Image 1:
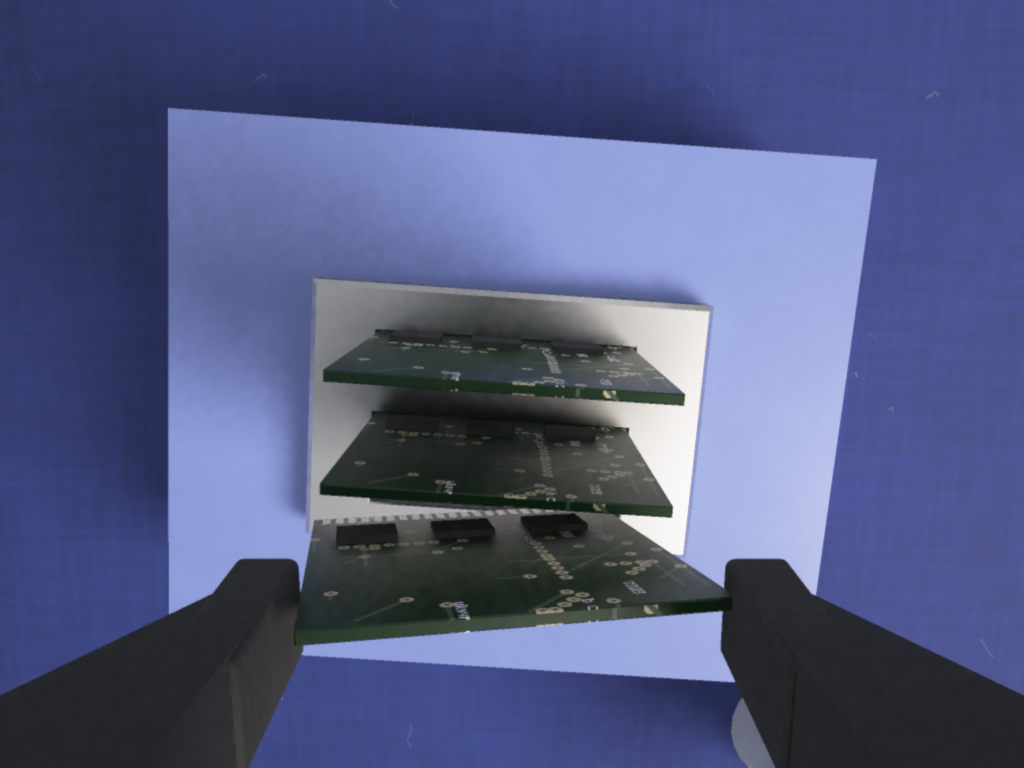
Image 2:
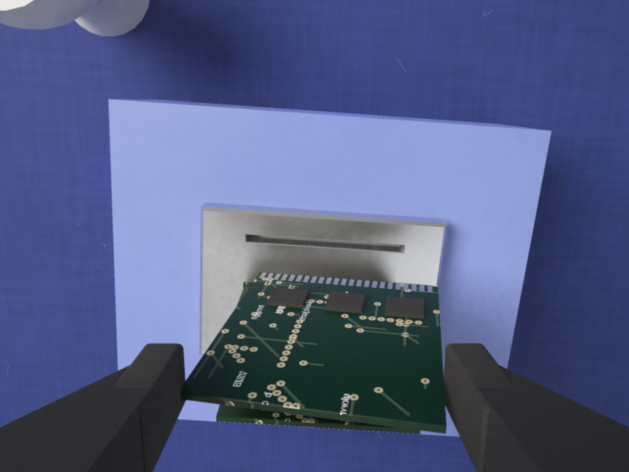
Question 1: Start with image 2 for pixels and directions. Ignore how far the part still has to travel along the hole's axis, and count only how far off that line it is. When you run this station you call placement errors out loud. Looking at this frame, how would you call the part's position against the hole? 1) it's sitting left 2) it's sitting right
2

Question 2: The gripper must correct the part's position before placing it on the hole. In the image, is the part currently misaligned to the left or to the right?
To the right

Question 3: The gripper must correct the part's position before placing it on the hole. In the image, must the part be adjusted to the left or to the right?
To the left

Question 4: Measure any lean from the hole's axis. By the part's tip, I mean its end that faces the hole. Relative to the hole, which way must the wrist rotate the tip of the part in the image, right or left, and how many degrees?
Left, 11.8 degrees

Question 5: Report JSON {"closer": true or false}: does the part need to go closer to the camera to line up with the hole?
{"closer": true}

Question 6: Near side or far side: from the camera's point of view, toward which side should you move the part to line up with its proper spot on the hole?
Near side

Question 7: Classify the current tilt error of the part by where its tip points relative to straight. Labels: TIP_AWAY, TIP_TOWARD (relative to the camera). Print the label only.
TIP_TOWARD

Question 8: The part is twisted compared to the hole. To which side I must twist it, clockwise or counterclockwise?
Clockwise
